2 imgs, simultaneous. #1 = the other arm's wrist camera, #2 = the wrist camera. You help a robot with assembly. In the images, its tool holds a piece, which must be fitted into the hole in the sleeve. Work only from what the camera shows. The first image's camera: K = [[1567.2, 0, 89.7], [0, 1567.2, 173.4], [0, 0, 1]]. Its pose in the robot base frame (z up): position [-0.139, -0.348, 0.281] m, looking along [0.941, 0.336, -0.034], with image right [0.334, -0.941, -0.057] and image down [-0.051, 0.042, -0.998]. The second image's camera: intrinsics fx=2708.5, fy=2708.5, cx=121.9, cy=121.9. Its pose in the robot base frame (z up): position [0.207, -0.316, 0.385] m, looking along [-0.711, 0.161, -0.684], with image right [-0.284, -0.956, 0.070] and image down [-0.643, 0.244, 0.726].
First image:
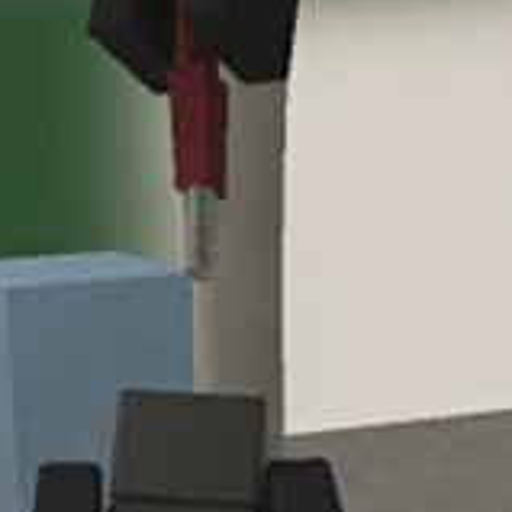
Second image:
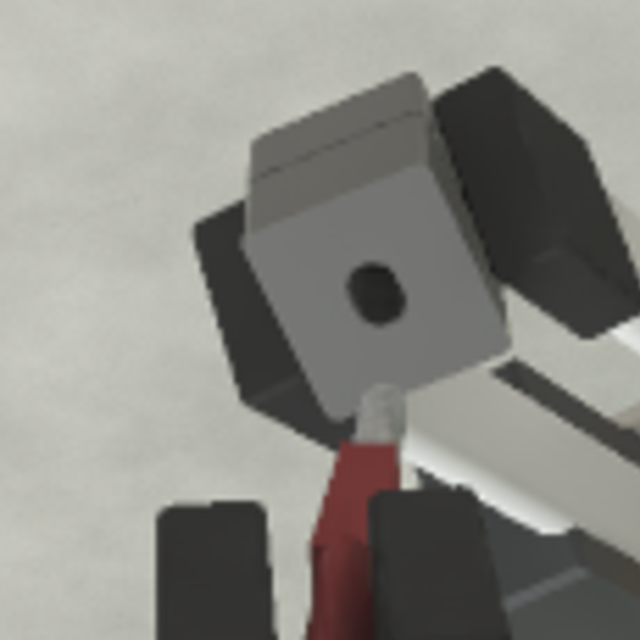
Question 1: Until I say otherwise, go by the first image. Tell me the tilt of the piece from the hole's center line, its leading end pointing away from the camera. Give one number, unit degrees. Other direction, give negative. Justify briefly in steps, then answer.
Leading end at (202, 275)
30 mm back along its center line: (197, 59)
If it were straight, that would be at (220, 55)
The difference has a component of 5.4 px away from the camera
At about 3.81 px/mm, that's 5.4 / 3.81 = 1.4 mm
Its back end leans asin(1.4 / 30) = 3° that way, so its leading end points towards the camera
=> -3

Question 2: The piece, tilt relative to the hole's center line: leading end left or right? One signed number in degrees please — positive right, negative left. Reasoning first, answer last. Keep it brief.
Leading end at (202, 275)
30 mm back along its center line: (197, 59)
If it were straight, that would be at (220, 55)
The difference has a component of 22.1 px left
At about 7.87 px/mm, that's 22.1 / 7.87 = 2.8 mm
Its back end leans asin(2.8 / 30) = 5° that way, so its leading end points right
=> +5

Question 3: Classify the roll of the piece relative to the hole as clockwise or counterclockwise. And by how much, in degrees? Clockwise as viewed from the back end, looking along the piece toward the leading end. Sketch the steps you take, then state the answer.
Across its leading end, its midline runs from (189, 278) to (214, 272)
Matched to the hole, that would run from (188, 276) to (216, 274)
So it's rolled about 21° clockwise
=> Clockwise, 21°

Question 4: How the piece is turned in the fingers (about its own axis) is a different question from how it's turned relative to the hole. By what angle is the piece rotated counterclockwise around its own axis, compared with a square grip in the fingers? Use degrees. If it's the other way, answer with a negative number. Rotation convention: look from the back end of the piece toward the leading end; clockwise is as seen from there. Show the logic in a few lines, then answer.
Across its leading end, its midline runs from (189, 278) to (214, 272)
Square in the fingers, that would run from (189, 278) to (214, 272)
So it's rolled about 0°
=> 0

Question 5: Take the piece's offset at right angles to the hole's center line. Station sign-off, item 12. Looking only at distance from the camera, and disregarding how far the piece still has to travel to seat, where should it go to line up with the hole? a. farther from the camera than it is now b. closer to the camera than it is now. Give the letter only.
a

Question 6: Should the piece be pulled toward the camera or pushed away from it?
pushed
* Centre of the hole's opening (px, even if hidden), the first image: (199, 415)
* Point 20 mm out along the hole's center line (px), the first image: (212, 256)
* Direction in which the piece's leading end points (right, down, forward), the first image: [-0.01, 0.89, -0.46]
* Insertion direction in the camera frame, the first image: [-0.11, 0.91, -0.41]
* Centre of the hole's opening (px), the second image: (377, 294)
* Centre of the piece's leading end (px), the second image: (384, 411)
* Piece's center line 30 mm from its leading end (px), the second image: (345, 614)
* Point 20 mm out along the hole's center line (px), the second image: (381, 402)
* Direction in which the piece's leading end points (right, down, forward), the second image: [0.17, -0.35, 0.92]
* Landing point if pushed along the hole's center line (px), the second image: (380, 322)
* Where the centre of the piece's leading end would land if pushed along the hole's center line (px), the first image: (191, 409)

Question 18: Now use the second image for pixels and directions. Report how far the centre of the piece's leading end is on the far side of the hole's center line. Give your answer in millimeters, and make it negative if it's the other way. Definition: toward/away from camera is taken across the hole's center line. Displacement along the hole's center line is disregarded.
+2.5

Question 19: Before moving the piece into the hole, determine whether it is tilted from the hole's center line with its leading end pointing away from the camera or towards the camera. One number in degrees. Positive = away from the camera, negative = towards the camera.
0

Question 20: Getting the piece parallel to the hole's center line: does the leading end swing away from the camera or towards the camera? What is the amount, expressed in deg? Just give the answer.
0°
